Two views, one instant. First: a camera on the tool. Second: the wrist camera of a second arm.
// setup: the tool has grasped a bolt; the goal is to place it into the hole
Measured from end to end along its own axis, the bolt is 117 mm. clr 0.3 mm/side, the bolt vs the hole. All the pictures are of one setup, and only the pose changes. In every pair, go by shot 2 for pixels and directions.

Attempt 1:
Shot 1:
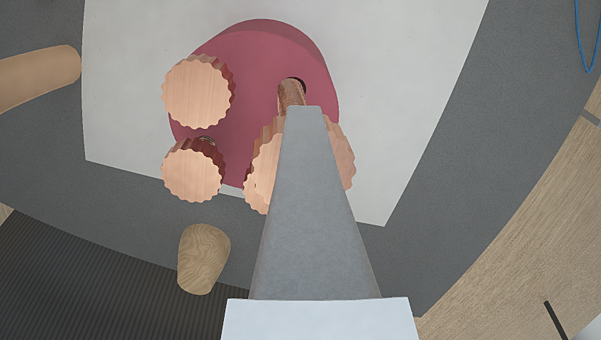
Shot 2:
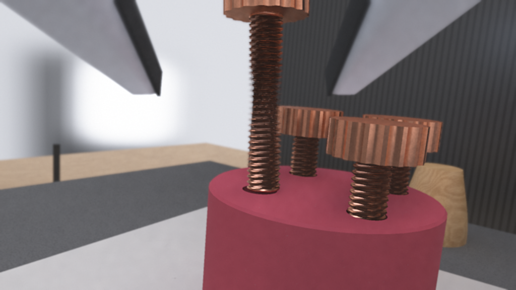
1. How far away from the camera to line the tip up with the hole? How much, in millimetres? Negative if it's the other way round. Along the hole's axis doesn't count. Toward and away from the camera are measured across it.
1

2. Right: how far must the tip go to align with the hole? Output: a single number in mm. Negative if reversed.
-2

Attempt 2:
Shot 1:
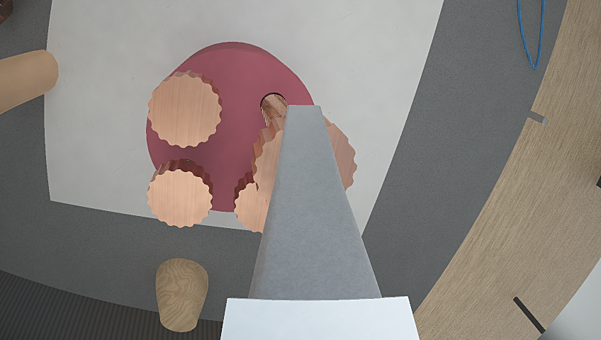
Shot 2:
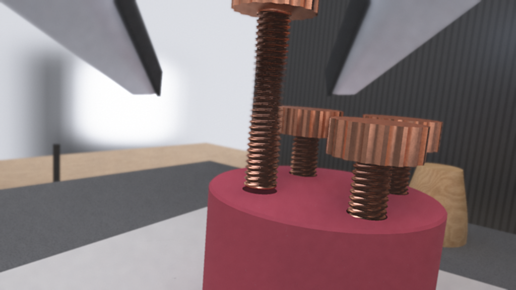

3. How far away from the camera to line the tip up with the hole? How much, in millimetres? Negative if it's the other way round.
0

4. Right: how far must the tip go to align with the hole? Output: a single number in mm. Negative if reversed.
0

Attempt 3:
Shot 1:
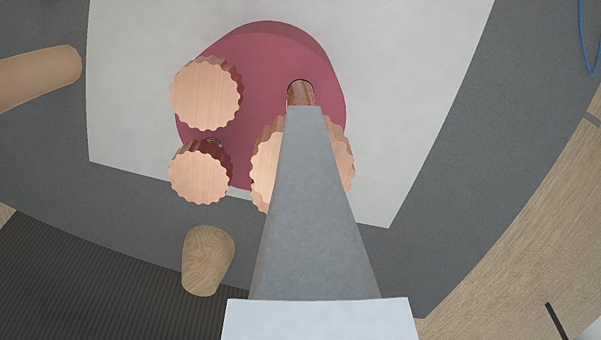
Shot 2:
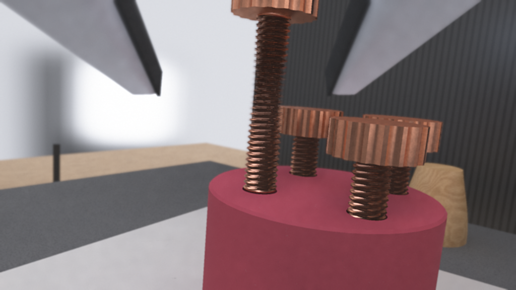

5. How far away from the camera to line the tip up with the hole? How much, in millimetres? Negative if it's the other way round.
0

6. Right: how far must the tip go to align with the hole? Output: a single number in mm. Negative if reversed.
0

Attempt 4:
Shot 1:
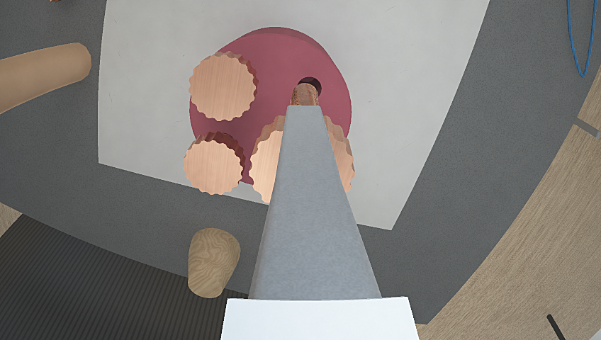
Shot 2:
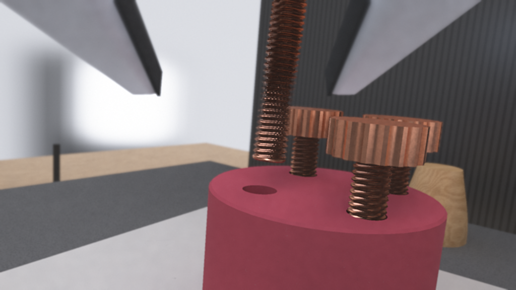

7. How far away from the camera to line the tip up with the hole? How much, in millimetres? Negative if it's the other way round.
1

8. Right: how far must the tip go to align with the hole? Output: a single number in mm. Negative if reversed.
-4

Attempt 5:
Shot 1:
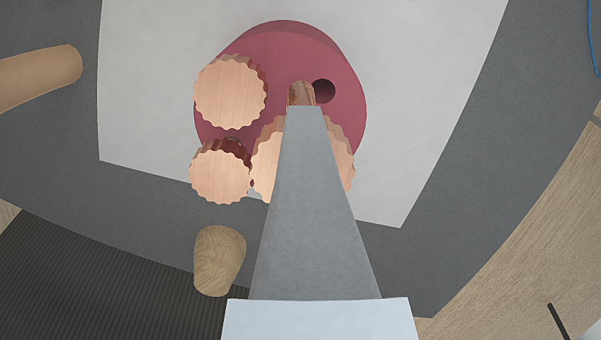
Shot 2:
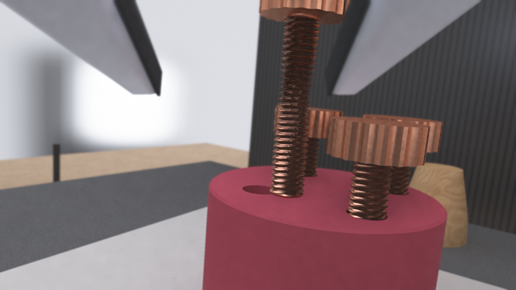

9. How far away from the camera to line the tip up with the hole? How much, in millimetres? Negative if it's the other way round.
4

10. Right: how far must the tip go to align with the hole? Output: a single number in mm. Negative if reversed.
-16

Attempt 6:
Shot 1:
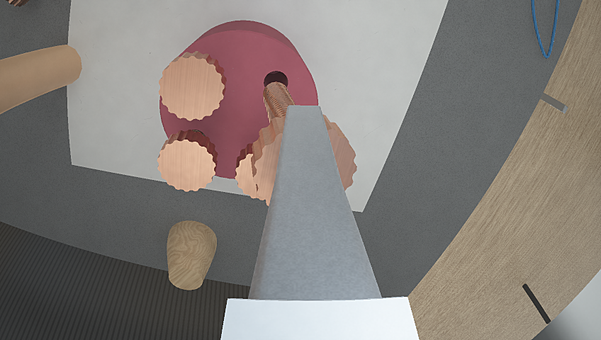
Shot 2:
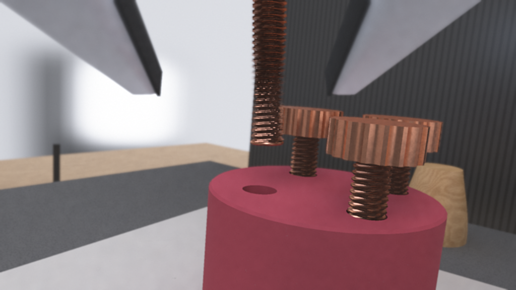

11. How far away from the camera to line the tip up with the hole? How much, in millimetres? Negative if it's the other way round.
0

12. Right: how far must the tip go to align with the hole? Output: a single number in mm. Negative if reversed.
-2
